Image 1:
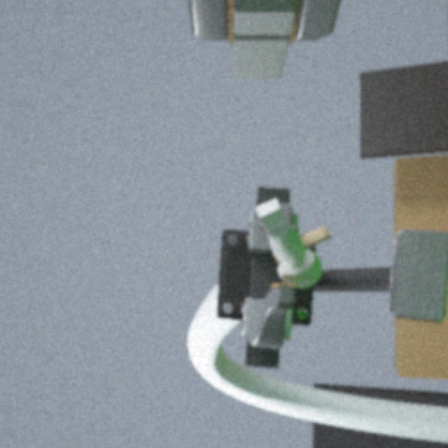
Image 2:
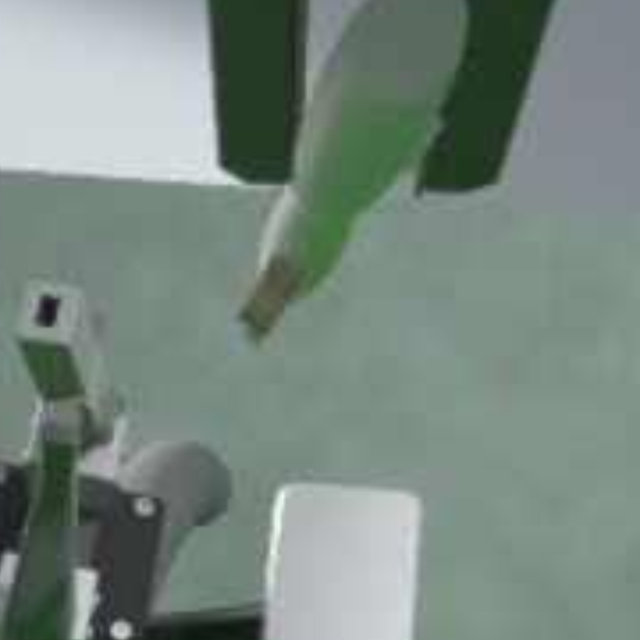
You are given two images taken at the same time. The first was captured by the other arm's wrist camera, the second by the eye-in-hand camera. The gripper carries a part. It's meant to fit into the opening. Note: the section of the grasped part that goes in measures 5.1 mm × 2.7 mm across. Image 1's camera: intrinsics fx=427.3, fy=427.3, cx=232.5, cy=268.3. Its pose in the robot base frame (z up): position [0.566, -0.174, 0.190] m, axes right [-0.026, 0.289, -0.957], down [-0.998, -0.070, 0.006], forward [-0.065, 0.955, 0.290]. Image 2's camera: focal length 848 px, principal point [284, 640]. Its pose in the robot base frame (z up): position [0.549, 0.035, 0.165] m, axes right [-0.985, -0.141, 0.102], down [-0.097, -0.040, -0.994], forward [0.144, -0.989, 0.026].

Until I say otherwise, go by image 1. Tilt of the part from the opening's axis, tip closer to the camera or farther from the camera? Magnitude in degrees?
Farther, 10.3°
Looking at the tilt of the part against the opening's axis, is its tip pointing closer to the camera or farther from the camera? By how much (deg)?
Farther, 10.3°
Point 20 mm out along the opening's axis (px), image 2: [7, 200]
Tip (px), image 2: [259, 328]
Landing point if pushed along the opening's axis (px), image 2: [259, 348]
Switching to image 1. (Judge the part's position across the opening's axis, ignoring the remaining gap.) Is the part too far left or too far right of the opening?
right
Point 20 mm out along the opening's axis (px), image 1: [253, 102]
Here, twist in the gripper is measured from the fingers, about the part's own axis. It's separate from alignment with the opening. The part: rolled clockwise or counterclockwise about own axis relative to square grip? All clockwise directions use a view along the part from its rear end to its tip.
Clockwise
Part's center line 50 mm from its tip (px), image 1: [301, 269]
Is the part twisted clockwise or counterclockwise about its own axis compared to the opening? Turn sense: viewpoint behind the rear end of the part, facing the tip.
Clockwise
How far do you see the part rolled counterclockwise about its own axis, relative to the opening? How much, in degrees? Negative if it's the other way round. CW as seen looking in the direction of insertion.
-21.9
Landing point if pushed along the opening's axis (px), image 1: [269, 203]
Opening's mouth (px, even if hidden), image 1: [257, 62]
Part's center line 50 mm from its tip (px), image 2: [369, 113]
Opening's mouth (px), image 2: [47, 311]
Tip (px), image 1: [267, 207]
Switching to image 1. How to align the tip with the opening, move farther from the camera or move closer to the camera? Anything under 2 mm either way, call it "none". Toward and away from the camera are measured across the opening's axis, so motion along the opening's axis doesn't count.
Farther
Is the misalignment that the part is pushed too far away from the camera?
No
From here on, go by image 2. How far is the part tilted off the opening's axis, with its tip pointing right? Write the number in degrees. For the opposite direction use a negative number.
-7.0
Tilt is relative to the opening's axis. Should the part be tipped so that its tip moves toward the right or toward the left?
Its tip should move toward the right.
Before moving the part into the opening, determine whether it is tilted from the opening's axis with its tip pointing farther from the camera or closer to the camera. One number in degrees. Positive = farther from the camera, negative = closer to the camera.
20.7
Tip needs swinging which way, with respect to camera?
Toward the camera.
